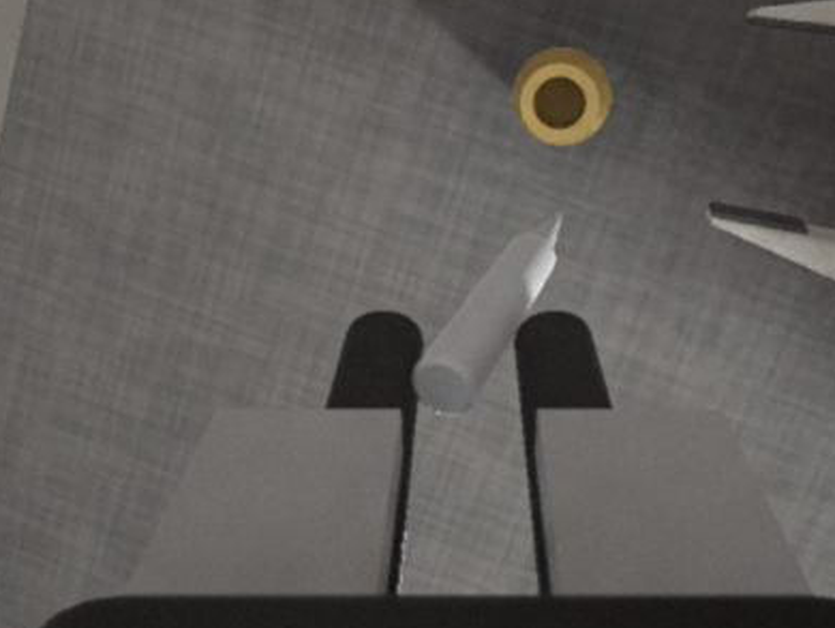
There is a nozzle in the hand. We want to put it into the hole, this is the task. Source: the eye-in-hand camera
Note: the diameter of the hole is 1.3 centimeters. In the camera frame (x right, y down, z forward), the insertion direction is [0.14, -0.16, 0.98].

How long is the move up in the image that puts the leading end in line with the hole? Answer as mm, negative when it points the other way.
26.3
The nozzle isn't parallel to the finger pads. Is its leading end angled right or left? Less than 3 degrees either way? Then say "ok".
Right
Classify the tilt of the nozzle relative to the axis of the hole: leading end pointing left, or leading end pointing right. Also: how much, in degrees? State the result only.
Right, 11 degrees
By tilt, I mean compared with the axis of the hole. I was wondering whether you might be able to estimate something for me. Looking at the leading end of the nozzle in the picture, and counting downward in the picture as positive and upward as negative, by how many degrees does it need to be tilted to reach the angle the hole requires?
+8°
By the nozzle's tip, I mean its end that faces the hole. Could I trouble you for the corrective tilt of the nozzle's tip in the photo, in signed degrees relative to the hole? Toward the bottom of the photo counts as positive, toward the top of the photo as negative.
+8°
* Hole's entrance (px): (559, 103)
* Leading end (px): (558, 215)
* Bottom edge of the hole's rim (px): (558, 129)
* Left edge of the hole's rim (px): (532, 102)
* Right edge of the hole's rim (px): (586, 103)
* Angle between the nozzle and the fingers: 19 degrees
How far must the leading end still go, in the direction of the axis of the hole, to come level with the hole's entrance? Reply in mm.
Hard to tell when looking along the axis: about 5 to 24 mm. A look from the side would help.
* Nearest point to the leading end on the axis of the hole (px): (558, 105)
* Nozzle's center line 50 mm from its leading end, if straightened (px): (553, 272)
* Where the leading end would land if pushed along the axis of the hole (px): (559, 208)
